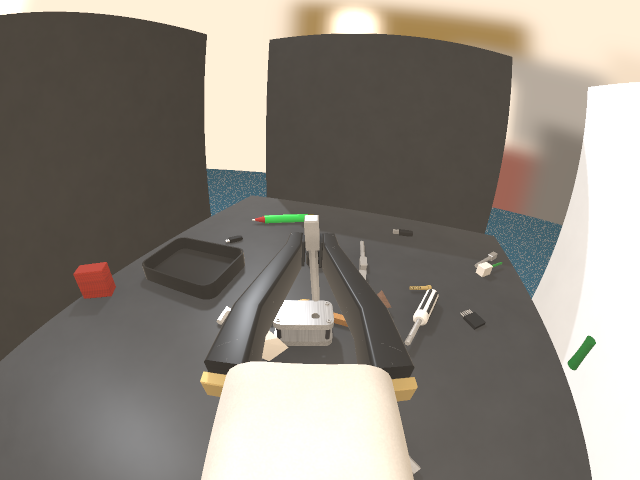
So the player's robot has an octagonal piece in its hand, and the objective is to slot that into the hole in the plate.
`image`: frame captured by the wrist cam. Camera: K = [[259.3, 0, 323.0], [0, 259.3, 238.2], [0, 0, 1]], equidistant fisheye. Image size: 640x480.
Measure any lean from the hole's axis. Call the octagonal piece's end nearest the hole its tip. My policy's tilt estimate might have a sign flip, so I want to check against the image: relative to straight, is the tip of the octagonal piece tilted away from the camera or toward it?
The tip is tilted away from the camera.

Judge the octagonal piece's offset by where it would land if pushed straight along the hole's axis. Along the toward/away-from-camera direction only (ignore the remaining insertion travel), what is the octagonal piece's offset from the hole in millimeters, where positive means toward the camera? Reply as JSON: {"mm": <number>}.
{"mm": 3.8}

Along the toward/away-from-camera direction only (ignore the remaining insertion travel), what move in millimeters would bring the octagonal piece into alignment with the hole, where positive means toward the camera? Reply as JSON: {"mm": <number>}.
{"mm": -3.8}

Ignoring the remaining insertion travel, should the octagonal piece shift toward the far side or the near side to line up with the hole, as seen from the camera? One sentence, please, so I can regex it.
It should shift toward the far side.

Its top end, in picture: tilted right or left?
left

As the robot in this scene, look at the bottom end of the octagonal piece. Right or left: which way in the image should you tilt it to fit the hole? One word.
left

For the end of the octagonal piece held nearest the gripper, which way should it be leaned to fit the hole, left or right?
right
